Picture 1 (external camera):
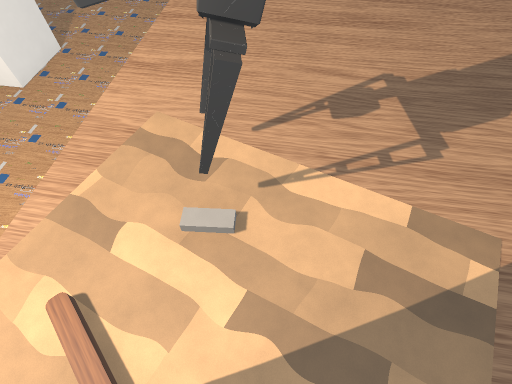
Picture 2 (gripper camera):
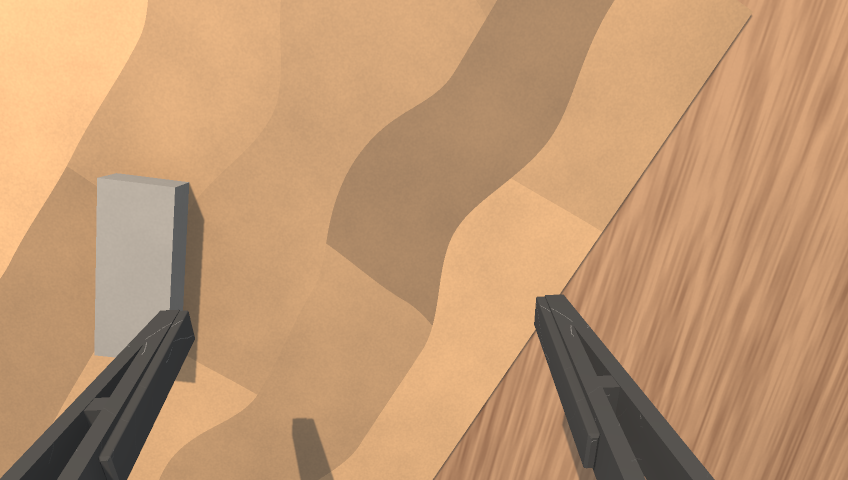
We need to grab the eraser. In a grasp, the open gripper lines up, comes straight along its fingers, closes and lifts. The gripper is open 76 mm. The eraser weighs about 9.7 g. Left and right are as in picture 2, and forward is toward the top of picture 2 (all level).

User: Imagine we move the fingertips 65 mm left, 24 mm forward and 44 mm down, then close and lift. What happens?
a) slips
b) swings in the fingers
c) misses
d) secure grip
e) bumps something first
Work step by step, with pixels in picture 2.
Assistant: Open fingertips: (4, 191) and (278, 181)
Their height above the table: 6 mm
Way in: clear.
The fingers overlap it by 7 mm from their tips.
Width at the pads: 21 mm
Once gripped, the pads press on it about 5° from head-on.
Weight: about 9.7 g
Center of mass: (142, 268)
The pads can hold that.
Answer: d
